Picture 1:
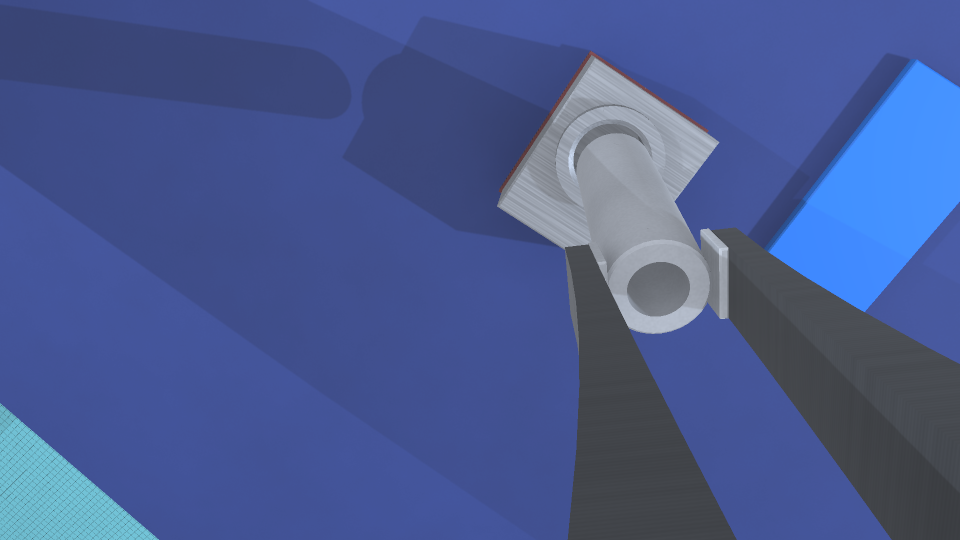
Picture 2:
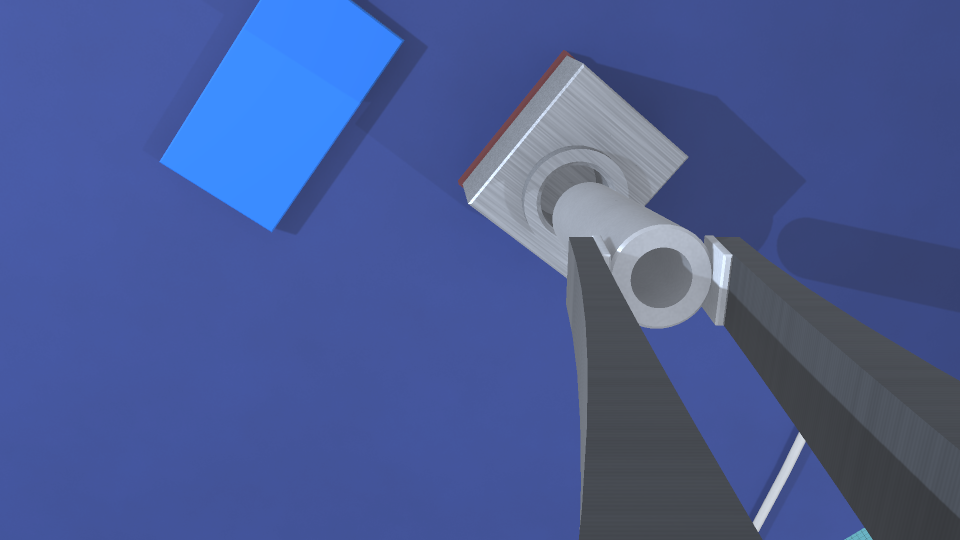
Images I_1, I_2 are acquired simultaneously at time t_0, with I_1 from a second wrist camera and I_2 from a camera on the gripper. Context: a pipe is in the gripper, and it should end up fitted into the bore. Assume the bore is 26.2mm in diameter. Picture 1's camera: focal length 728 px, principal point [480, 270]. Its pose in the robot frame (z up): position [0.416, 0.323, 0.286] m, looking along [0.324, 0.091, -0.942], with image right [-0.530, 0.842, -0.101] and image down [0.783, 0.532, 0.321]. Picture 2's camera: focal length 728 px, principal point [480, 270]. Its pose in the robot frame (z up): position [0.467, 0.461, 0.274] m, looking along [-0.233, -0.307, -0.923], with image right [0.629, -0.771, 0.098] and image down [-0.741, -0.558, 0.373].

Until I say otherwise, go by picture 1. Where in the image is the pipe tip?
[613, 169]

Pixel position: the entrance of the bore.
[610, 161]

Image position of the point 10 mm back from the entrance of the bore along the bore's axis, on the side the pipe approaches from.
[612, 166]

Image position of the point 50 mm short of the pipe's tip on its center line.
[636, 229]

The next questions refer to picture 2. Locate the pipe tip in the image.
[588, 218]

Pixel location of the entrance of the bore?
[576, 201]

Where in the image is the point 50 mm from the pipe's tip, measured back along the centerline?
[624, 248]

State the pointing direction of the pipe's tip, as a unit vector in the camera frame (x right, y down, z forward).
[-0.06, -0.23, 0.97]

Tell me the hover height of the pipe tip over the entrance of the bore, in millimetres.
19 mm

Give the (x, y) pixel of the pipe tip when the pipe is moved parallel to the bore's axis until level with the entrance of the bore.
[576, 202]

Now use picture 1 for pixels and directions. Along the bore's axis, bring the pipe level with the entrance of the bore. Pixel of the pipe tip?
[610, 159]

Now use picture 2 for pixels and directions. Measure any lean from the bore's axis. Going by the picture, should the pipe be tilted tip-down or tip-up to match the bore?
tip-up

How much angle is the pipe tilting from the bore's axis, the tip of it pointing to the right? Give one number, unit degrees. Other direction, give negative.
2

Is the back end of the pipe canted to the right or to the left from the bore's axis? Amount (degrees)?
Left, 2°

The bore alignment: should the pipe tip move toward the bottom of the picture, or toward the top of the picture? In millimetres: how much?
Up, 1 mm

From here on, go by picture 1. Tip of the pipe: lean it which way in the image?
Right

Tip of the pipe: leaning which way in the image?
Left
